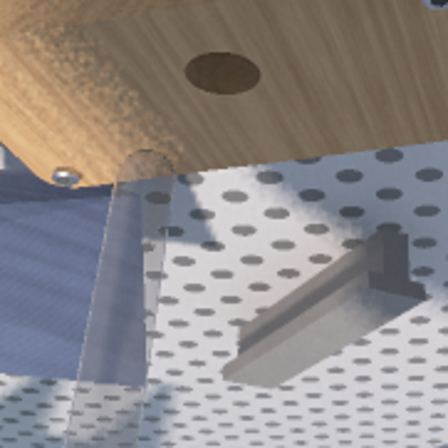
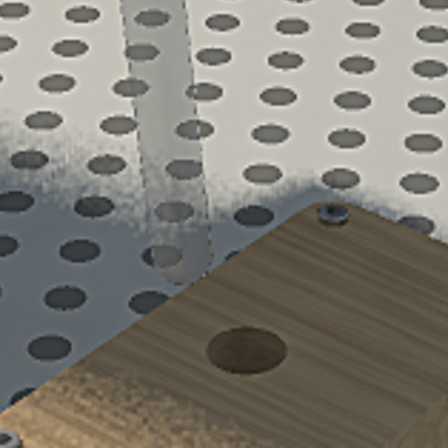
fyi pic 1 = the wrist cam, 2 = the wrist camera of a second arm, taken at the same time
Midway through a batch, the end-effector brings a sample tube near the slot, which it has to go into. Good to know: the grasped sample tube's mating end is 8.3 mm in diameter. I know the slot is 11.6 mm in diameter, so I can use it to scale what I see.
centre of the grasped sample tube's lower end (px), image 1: [149, 155]
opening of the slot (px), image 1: [222, 74]
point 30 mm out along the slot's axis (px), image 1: [207, 258]
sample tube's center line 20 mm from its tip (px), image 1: [128, 280]
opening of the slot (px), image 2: [246, 350]
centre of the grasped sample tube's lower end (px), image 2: [185, 281]
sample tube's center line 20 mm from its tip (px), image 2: [170, 149]
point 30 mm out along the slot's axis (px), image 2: [245, 171]
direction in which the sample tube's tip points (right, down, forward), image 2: [0.06, 0.86, 0.51]
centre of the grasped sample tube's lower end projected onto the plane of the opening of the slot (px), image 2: [187, 369]
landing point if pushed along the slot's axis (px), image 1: [160, 68]
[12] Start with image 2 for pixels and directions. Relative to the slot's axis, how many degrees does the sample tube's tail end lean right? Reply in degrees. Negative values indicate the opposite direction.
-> -5
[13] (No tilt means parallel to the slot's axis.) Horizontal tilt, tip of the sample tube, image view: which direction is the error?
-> Right
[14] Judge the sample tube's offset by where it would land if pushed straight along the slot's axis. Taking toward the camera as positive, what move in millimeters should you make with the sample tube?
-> -4 mm
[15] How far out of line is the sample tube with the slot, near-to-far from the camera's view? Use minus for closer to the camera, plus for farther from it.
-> -4 mm
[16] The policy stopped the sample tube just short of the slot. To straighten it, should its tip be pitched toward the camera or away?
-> Its tip should be pitched away from the camera.
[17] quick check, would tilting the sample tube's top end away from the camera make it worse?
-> yes
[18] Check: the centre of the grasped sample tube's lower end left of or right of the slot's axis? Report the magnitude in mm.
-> 8 mm left
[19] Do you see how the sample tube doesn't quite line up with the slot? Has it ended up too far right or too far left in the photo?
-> It's ended up too far left.
